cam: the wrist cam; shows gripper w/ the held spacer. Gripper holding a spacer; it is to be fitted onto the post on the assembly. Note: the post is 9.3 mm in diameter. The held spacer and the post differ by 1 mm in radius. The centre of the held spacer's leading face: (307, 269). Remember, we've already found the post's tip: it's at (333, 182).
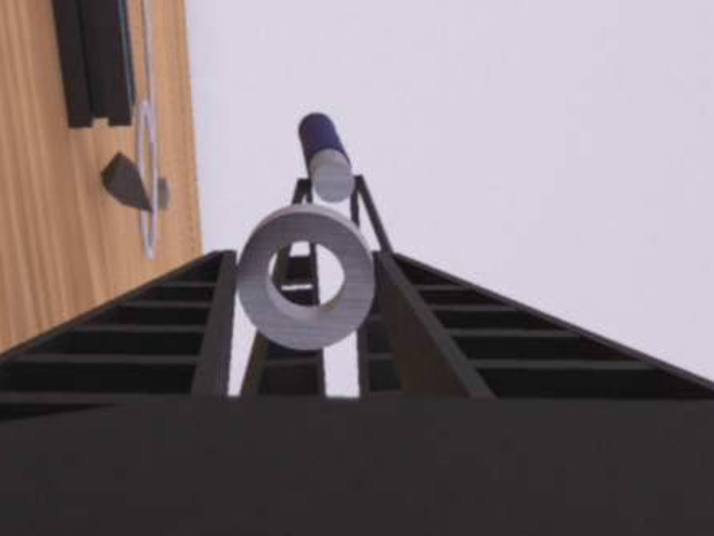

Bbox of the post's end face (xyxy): [312, 162, 354, 203]
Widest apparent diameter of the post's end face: 42 px
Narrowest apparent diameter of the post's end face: 41 px
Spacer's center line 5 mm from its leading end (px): (305, 279)
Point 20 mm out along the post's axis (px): (340, 203)
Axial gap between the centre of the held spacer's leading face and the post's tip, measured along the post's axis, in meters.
Hard to tell from nearly end-on: about 0.0580 to 0.0810 m. A side view would help.
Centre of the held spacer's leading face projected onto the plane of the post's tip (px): (293, 174)
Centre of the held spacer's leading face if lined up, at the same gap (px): (366, 281)
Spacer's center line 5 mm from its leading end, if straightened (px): (308, 279)
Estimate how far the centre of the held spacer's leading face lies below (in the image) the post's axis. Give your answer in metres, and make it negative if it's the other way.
-0.0018
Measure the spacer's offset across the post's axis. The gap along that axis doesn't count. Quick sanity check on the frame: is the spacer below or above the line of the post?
Above
